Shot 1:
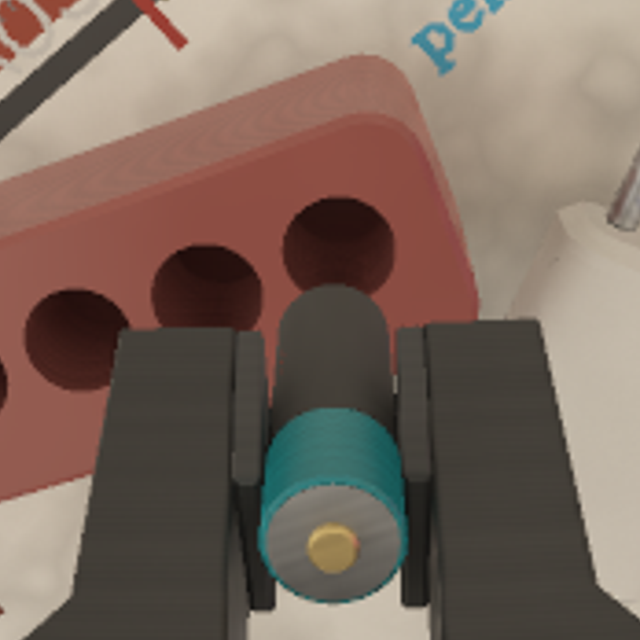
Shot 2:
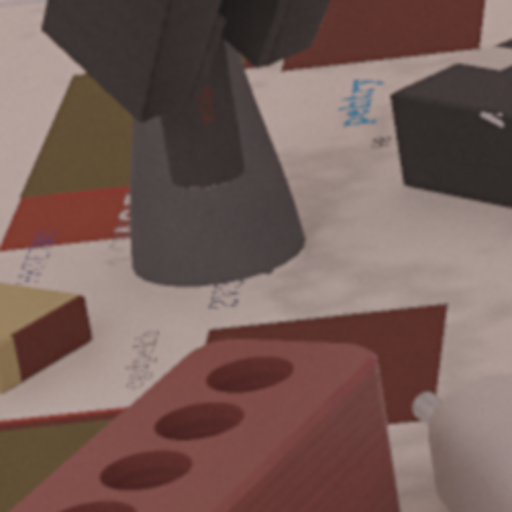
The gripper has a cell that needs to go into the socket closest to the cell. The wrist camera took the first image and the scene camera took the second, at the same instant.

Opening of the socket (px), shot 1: (339, 251)
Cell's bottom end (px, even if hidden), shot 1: (333, 335)
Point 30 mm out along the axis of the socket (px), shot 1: (338, 343)
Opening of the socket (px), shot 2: (249, 374)
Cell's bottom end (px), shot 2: (208, 176)
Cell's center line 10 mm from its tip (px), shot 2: (197, 109)
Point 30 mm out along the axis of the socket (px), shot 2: (216, 178)
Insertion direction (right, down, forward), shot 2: [0.13, 0.92, 0.37]
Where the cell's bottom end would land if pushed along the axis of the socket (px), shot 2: (242, 374)
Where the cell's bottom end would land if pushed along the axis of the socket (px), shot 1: (334, 242)
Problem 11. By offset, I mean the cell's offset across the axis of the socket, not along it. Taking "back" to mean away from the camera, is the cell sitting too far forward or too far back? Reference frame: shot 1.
too far forward
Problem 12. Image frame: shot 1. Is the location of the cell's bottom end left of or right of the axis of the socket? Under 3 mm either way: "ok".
ok
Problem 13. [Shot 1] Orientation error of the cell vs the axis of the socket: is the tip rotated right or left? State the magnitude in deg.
0°
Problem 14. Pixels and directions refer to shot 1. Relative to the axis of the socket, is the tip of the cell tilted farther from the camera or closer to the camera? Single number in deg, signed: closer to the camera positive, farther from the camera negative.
0
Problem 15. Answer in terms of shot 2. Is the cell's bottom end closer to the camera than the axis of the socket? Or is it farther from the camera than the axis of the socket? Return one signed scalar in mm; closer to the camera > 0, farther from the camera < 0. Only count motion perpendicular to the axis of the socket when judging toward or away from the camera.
0
